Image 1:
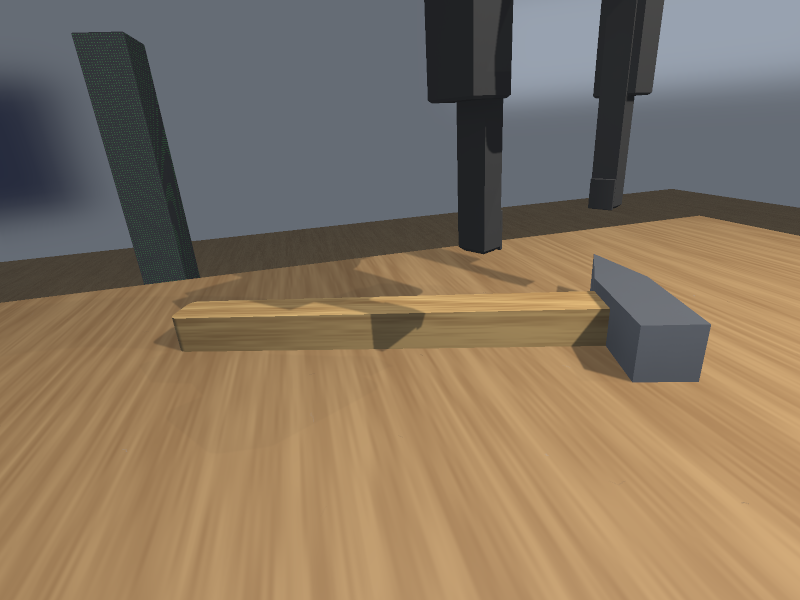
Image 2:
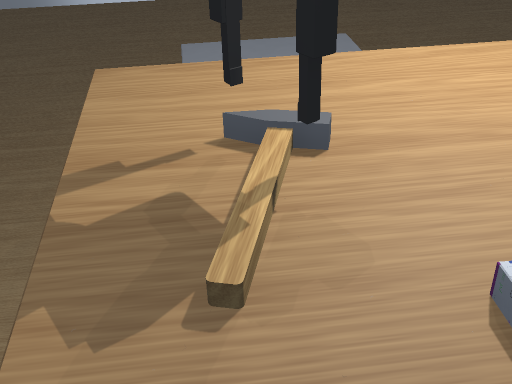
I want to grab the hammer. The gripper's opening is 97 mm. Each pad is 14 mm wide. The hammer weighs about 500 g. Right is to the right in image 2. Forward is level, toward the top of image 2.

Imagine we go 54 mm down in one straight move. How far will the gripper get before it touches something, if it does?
About 31 mm
